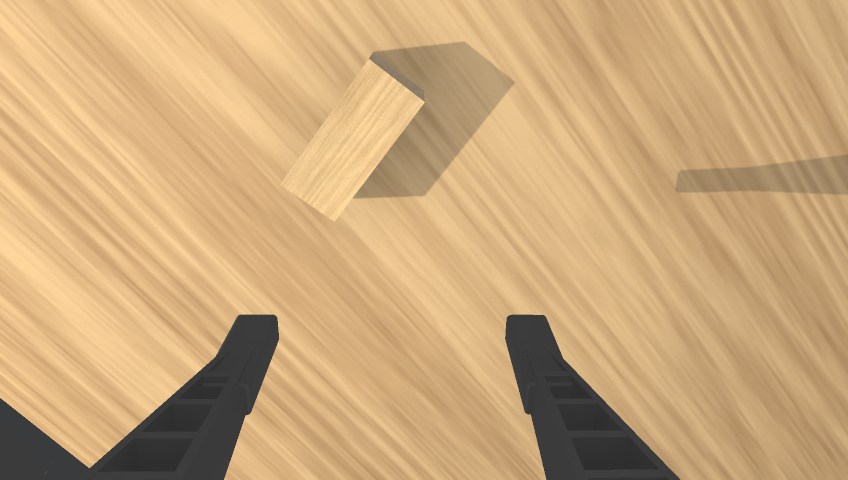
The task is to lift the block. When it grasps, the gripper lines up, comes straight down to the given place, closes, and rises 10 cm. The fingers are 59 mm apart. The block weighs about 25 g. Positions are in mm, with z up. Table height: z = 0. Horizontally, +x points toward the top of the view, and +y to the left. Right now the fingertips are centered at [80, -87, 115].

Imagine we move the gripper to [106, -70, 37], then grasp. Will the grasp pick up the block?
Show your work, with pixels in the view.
Open fingertips: [265, 154] and [429, 155]
Their height above the table: 37 mm
Way in: clear.
Between the pads: nothing. They close 8 mm short of it.
Answer: No.

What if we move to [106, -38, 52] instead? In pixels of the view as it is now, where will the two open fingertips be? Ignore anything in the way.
[161, 166] and [337, 167]

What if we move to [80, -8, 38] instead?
[105, 226] and [265, 227]

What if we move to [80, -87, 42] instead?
[318, 229] and [478, 229]

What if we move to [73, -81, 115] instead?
[257, 350] and [480, 350]
